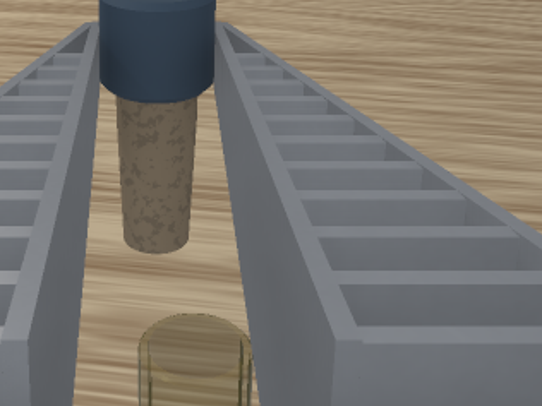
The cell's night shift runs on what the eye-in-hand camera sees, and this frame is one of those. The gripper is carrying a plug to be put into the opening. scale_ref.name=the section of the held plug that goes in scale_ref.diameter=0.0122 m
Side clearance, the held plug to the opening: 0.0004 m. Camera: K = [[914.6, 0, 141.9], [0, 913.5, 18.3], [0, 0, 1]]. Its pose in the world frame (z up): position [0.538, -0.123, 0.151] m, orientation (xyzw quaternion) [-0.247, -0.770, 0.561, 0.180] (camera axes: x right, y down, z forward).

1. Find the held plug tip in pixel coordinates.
[156, 236]
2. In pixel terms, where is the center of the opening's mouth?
[195, 346]
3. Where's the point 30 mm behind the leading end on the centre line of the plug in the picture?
[156, 59]
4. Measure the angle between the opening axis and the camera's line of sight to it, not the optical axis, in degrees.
52.5°
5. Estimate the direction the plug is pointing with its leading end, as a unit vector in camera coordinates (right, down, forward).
[0.00, 0.95, 0.31]
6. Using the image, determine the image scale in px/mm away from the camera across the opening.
4.8
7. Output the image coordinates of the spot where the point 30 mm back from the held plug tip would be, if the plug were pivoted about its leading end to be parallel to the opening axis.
[156, 59]
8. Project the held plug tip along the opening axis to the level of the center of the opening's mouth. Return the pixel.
[156, 250]
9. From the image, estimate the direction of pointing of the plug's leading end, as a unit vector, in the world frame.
[0.00, 0.00, -1.00]
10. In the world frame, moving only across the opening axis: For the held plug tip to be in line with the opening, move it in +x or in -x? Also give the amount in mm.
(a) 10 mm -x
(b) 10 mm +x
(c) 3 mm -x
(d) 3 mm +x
b
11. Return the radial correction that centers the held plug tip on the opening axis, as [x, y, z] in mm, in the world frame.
[9.8, 22.3, 0.0]
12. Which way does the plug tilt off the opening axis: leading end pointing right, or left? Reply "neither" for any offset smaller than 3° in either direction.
neither
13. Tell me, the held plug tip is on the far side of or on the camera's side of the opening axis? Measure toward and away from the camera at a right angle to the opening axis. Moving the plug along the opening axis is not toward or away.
Far side
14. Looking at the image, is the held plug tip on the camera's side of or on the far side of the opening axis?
Far side
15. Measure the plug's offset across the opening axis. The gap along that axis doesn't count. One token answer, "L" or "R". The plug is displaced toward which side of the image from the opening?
L
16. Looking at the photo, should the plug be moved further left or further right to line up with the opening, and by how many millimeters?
Further right, 6 mm
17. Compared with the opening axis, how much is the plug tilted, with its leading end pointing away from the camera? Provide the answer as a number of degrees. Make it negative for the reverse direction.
0.0
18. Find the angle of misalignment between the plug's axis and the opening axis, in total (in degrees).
0.0°
